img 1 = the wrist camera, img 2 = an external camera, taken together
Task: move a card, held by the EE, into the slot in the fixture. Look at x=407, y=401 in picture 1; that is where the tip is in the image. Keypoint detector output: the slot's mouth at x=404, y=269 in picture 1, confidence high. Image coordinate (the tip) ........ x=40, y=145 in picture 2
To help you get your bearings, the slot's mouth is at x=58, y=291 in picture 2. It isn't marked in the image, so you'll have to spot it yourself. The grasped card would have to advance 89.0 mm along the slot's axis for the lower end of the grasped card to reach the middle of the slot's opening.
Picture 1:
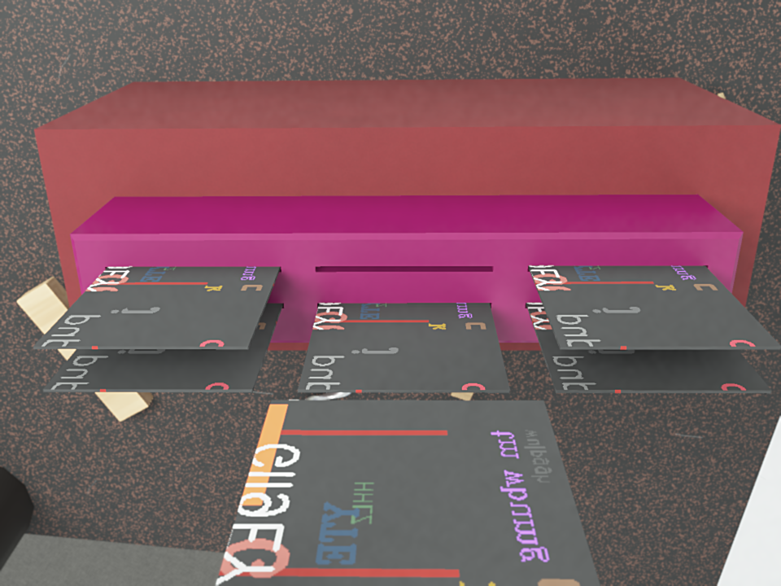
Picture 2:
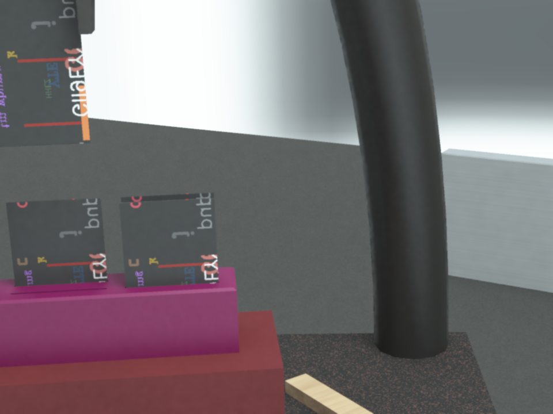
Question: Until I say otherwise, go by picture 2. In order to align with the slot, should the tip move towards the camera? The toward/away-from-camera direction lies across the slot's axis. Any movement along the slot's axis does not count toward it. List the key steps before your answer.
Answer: Picture 2: tip at x=40, y=145, slot at x=58, y=291
Picture 1: tip at x=407, y=401, slot at x=404, y=269
Let g be the gap along the axis, d the offset away from picture 2's camera, and s the offset to the right in picture 2
s ≈ -2.2 mm
In picture 2 it looks 80.5 mm out along the axis: 0.94 g + 0.35 d = 80.5
In picture 1 it looks 26.3 mm out along the axis: 0.38 g + 0.91 d + 0.16 s = 26.3
Solving: g = 88.5 mm, d = -7.7 mm
Answer: no
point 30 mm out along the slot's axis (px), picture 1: x=403, y=310
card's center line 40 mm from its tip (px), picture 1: x=407, y=543
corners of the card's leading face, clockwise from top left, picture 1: x=278, y=399, x=536, y=399, x=536, y=403, x=278, y=403
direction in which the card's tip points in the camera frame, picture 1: [0.02, -0.41, 0.91]
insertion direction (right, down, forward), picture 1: [0.02, -0.41, 0.91]
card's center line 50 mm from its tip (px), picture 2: x=31, y=53
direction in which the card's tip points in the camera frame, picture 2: [0.03, 0.96, 0.29]
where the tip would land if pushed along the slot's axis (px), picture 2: x=55, y=296
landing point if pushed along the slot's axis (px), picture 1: x=406, y=244
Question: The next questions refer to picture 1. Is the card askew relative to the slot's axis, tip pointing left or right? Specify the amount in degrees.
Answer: 0 degrees
